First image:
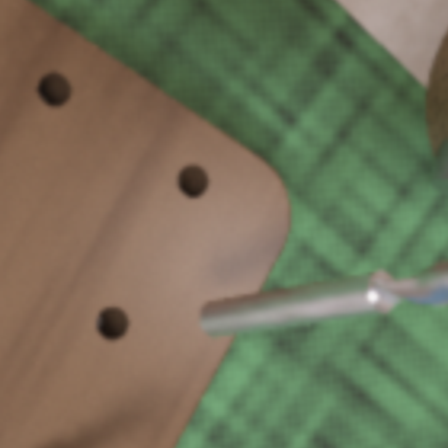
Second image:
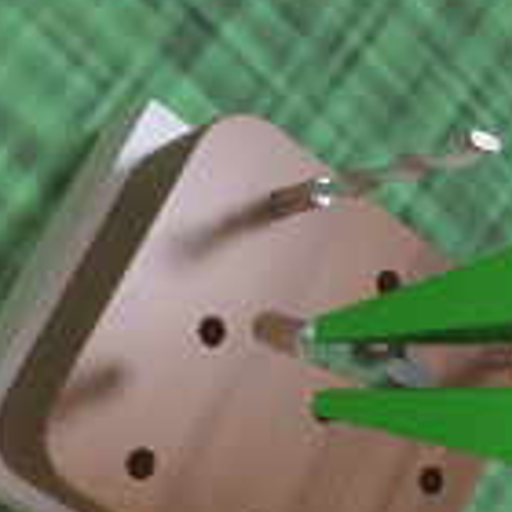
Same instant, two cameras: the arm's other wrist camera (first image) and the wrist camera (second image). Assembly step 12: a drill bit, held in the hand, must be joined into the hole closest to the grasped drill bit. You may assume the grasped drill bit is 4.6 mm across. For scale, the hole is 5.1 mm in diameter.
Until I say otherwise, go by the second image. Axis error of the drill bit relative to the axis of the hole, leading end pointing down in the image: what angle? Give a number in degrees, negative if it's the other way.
-4
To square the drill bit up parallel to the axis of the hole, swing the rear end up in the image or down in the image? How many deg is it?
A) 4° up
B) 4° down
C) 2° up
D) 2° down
A
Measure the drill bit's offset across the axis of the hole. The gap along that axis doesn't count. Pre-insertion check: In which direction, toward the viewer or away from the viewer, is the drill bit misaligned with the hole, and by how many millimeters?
Toward the viewer, 6 mm
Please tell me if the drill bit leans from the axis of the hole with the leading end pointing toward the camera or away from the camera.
Away
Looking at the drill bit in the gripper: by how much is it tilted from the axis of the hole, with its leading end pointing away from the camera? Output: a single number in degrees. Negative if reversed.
21
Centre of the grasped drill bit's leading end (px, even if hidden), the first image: [211, 319]
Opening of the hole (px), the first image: [112, 323]
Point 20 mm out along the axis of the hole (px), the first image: [153, 327]
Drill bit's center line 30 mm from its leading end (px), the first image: [392, 290]
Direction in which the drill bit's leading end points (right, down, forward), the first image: [-0.63, 0.12, 0.77]
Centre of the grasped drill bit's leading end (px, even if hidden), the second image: [268, 327]
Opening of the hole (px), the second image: [212, 331]
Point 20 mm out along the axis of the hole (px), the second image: [277, 323]
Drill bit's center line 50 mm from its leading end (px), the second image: [364, 358]
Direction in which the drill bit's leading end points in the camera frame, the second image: [0.02, -0.12, 0.99]
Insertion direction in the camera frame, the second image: [-0.33, 0.00, 0.95]
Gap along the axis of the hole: 27 mm
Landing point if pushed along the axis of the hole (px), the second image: [181, 338]
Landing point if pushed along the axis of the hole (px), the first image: [148, 315]
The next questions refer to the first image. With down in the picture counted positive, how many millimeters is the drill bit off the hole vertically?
-2 mm
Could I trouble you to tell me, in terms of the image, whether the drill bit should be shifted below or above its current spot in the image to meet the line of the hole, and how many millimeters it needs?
Below, 2 mm
